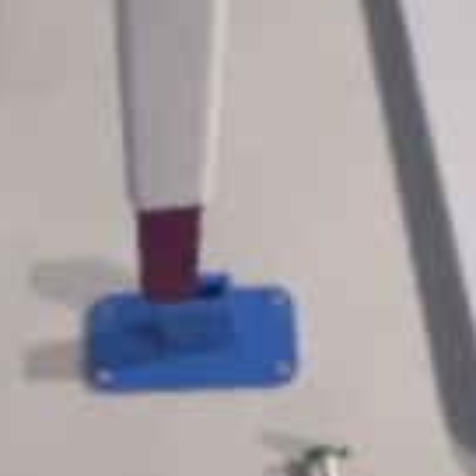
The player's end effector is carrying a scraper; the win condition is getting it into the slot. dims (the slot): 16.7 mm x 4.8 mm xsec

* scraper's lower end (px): (168, 302)
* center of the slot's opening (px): (192, 290)
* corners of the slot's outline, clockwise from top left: (163, 284), (220, 281), (220, 296), (163, 299)
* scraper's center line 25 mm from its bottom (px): (168, 254)
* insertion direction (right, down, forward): [0.15, 0.47, 0.87]
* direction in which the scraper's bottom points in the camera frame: [0.01, 0.53, 0.85]
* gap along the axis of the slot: 28.7 mm
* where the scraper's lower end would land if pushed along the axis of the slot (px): (182, 341)
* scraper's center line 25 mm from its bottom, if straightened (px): (153, 261)

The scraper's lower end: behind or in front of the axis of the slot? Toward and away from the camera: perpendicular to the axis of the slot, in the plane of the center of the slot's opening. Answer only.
in front

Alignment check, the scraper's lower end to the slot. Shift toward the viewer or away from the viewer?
away

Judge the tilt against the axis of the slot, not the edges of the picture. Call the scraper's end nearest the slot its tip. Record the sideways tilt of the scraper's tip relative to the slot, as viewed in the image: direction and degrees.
Left, 9°

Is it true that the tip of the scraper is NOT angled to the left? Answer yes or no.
no

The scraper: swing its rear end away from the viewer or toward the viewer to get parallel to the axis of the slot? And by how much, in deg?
2° toward

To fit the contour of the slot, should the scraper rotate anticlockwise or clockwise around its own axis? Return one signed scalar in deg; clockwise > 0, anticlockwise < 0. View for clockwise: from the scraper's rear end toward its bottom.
6
